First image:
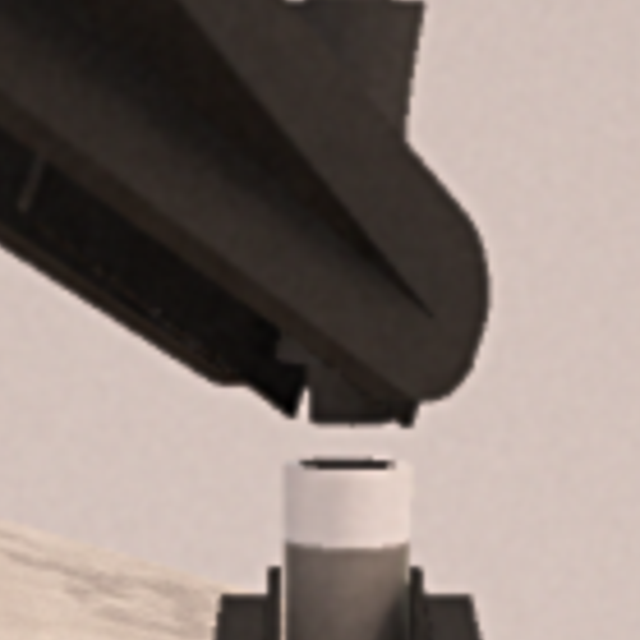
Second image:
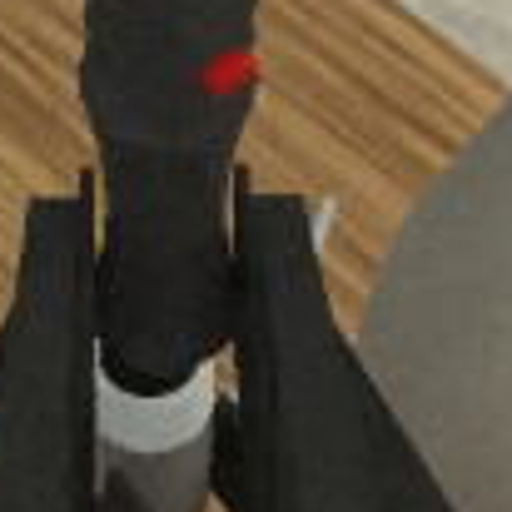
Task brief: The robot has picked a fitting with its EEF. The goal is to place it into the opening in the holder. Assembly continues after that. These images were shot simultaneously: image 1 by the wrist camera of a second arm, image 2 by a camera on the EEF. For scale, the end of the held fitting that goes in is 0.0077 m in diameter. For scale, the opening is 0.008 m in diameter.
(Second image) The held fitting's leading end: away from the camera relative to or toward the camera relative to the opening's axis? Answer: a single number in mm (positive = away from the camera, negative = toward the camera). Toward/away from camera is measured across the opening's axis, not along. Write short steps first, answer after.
The second image: leading end at (164, 341), opening at (149, 355)
The first image: leading end at (351, 421), opening at (347, 463)
Let g be the gap along the axis, d the offset away from the second image's camera, and s the offset to the right in the second image
s ≈ 1.3 mm
In the second image it looks 1.2 mm out along the axis: 0.57 g + 0.82 d - 0.01 s = 1.2
In the first image it looks 3.7 mm out along the axis: 0.99 g + 0.1 d - 0.07 s = 3.7
Solving: g = 4.0 mm, d = -1.3 mm
Answer: -1.3
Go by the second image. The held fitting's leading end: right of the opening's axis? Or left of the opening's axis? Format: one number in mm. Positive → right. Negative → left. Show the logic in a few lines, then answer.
Leading end at (164, 341), opening at (149, 355)
Gap along the axis ≈ 4.0 mm
Pushed straight in, it lands at (164, 367)
Its miss has a component of 15.6 px right
Scale that way ≈ 11.58 px/mm
Offset = 15.6 / 11.58 = 1.3 mm
Answer: 1.3
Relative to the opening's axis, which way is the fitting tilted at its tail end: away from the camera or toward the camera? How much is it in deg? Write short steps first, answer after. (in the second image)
Leading end at (164, 341)
30 mm back along its center line: (166, 119)
If it were straight, that would be at (167, 107)
The difference has a component of 11.5 px toward the camera
At about 10.28 px/mm, that's 11.5 / 10.28 = 1.1 mm
Its tail end leans asin(1.1 / 30) = 2° that way, so its leading end points away from the camera
Answer: 2° toward
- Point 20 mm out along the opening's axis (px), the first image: (351, 233)
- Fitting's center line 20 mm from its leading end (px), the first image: (350, 186)
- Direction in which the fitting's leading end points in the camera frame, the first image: [0.01, 0.97, 0.23]
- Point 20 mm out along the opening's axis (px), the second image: (149, 211)
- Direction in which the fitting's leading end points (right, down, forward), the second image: [0.01, 0.58, 0.82]
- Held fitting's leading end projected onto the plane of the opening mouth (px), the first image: (351, 466)
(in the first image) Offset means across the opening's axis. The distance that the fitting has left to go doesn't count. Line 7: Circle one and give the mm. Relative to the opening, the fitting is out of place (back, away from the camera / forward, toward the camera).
Forward, toward the camera, 1.8 mm
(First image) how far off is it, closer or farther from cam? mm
closer, 1.8 mm
